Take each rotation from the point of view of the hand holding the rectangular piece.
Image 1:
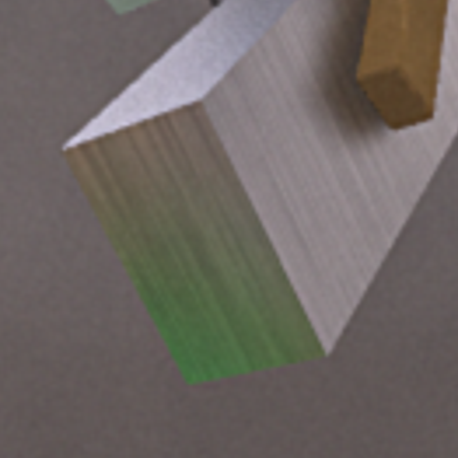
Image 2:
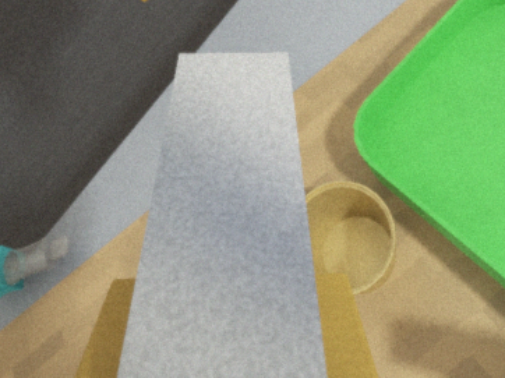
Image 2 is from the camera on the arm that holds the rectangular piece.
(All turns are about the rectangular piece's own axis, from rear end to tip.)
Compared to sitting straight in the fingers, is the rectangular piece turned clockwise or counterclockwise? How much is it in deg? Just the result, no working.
0°
